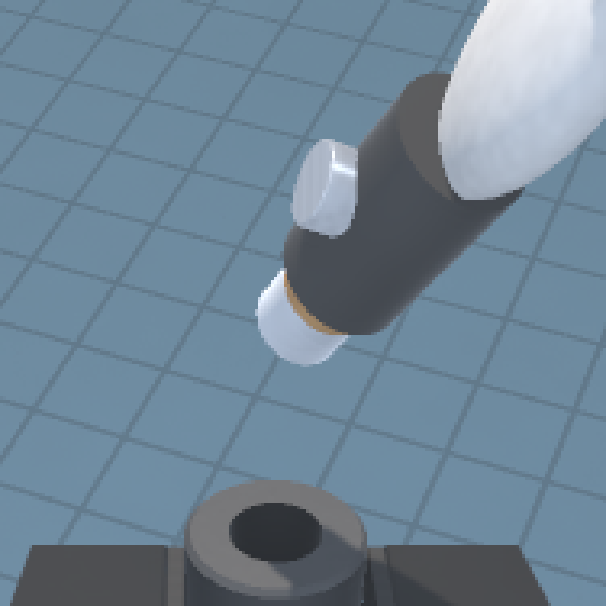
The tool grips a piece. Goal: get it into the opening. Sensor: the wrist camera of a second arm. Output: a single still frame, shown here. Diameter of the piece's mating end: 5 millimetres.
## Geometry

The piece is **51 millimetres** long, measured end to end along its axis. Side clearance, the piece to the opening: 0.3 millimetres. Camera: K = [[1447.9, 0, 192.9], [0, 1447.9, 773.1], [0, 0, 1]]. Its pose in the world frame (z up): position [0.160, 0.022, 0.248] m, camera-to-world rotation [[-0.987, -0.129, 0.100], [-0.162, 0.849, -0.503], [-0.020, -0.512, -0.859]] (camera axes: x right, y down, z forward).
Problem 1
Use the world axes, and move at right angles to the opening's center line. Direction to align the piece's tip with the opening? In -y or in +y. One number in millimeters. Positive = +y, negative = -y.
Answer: 2

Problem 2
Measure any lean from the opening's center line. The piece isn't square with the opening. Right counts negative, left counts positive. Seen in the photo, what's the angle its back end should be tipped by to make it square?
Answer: 26.2°

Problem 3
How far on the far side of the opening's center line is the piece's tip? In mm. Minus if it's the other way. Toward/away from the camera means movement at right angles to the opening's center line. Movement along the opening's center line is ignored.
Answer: 2

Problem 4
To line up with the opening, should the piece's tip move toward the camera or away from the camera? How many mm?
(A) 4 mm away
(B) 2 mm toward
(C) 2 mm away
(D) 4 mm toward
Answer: B

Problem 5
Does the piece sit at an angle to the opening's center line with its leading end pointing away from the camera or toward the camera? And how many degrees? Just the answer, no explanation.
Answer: away, 24.1°

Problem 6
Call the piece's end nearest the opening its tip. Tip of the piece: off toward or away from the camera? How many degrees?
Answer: Away, 24.1°

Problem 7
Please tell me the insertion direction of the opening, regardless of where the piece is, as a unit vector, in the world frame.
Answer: [-0.01, 0.19, -0.98]

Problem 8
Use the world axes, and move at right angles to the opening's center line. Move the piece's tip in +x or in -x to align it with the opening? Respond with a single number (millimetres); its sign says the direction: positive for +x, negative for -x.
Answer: 0
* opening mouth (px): [275, 532]
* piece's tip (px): [295, 325]
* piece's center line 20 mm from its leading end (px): [516, 83]
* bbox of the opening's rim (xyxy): [229, 503, 322, 562]
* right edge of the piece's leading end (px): [335, 339]
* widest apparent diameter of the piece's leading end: 92 px
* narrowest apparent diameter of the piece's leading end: 69 px
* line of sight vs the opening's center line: 51.3°
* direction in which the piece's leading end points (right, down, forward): [-0.41, 0.25, 0.88]
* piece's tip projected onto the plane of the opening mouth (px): [284, 511]
